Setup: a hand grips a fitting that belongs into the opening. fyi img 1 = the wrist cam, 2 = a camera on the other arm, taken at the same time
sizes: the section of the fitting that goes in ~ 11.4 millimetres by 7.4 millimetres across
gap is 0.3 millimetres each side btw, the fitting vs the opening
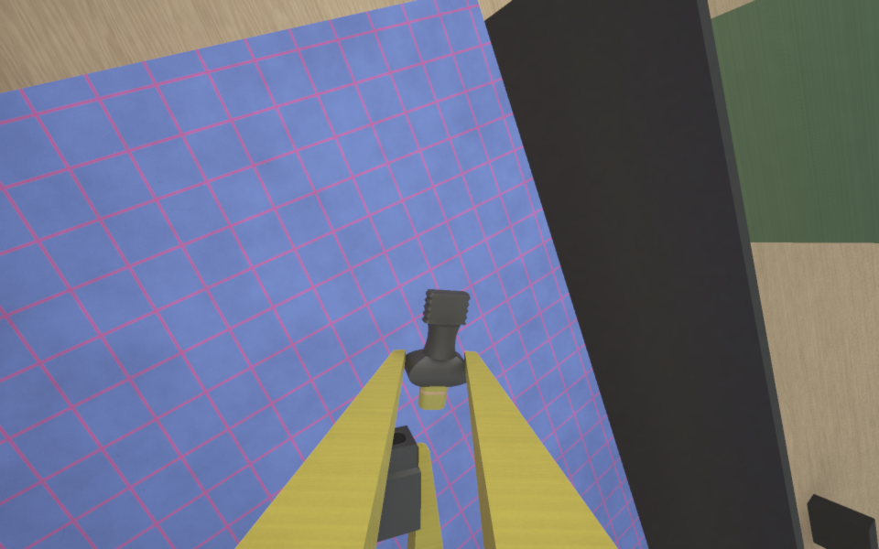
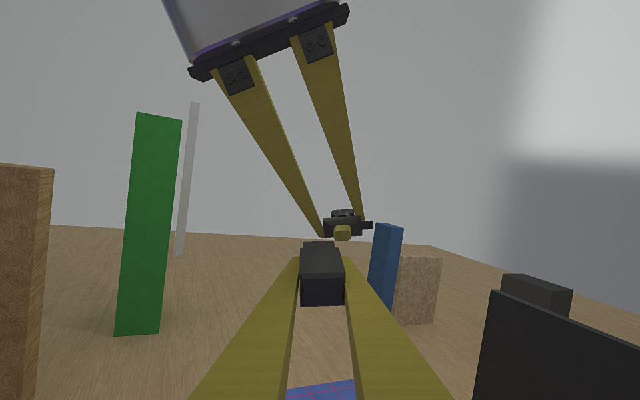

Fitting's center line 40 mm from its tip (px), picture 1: (445, 315)
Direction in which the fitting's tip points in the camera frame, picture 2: [-0.07, 0.26, -0.96]
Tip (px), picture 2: (342, 235)

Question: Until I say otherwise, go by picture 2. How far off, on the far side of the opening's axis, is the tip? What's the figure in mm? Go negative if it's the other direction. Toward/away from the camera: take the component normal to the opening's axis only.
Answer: -0.8
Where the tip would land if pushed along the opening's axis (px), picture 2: (345, 245)

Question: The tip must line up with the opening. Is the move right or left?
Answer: Left
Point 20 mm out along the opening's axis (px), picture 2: (316, 240)
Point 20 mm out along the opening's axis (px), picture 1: (391, 396)
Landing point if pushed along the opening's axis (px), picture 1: (430, 436)

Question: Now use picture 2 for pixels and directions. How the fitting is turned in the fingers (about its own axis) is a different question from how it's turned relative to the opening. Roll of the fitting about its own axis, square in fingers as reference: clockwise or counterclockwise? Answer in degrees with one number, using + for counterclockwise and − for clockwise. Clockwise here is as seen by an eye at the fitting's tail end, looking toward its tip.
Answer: +15.7
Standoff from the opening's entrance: 15.2 mm
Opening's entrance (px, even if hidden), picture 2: (318, 252)
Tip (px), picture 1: (431, 405)
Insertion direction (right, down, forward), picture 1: [-0.02, 0.96, 0.27]
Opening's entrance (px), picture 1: (391, 438)

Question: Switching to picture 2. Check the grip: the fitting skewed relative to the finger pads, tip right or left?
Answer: Left

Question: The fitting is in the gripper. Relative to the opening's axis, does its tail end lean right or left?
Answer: Right

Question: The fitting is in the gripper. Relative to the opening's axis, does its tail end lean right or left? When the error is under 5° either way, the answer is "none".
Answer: Right
